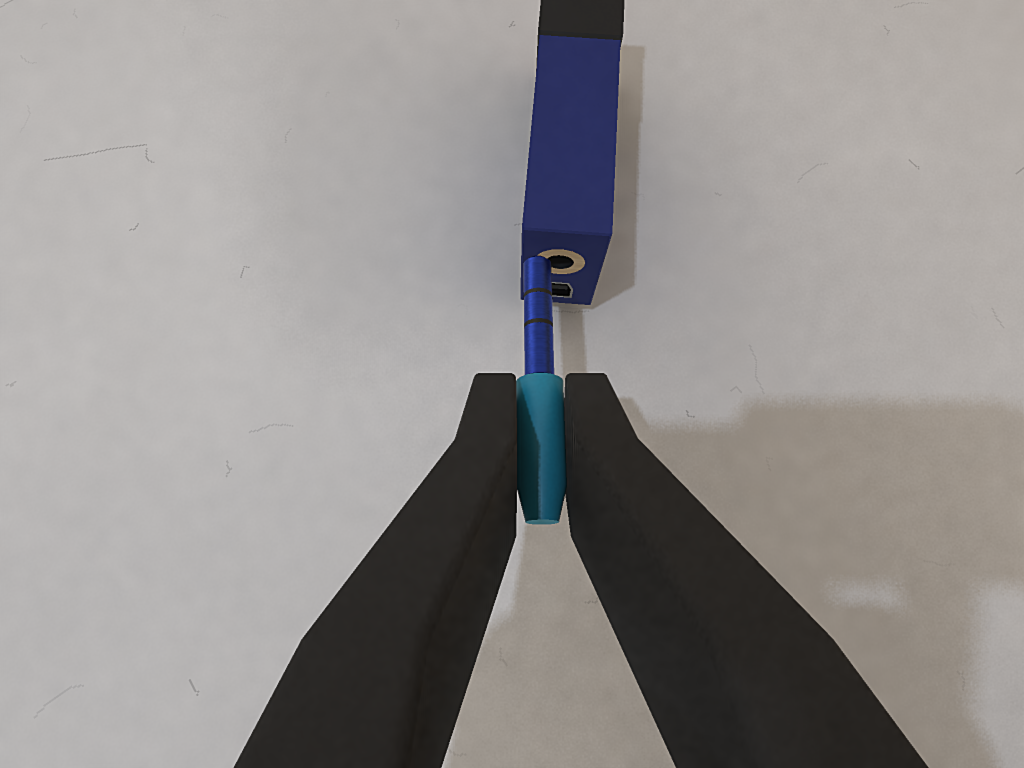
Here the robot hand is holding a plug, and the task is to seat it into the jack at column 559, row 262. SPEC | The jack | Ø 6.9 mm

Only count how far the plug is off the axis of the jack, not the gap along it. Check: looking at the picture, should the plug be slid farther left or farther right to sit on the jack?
Farther right
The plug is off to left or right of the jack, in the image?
Left
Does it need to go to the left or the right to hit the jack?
right
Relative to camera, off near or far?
Near
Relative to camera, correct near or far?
Far
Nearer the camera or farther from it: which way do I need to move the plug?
Farther from it.
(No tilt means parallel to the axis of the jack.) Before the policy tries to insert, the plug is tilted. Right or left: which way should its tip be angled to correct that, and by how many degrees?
Right, 5 degrees
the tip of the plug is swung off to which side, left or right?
left
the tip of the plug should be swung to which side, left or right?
right
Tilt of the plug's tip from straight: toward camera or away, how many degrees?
Away, 5°
